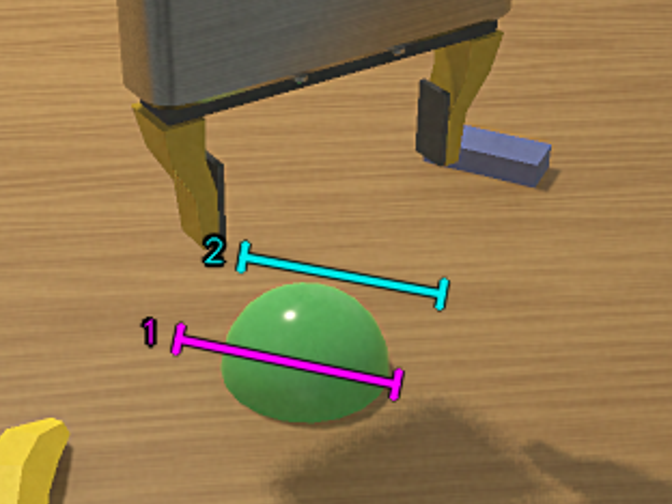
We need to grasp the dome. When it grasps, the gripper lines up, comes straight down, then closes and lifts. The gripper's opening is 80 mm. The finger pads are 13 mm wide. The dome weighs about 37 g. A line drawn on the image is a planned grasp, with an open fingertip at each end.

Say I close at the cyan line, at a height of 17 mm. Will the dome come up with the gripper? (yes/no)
no
